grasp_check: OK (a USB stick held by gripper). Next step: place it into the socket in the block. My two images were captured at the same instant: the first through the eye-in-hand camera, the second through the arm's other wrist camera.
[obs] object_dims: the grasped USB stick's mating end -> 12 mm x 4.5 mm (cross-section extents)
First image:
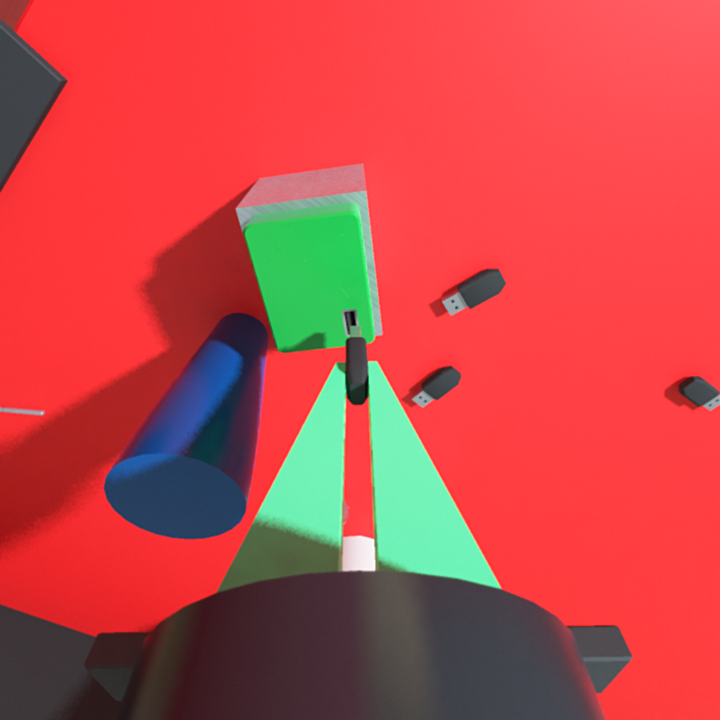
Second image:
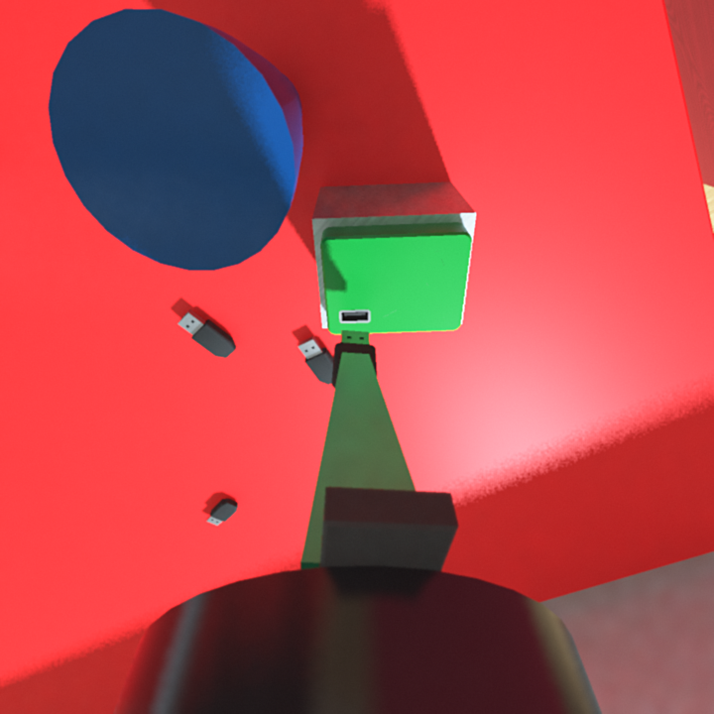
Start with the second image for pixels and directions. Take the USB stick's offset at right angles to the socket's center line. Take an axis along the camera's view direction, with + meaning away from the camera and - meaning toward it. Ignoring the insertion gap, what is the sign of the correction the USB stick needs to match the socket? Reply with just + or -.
-
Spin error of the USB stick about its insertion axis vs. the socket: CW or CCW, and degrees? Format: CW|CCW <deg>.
CW 7
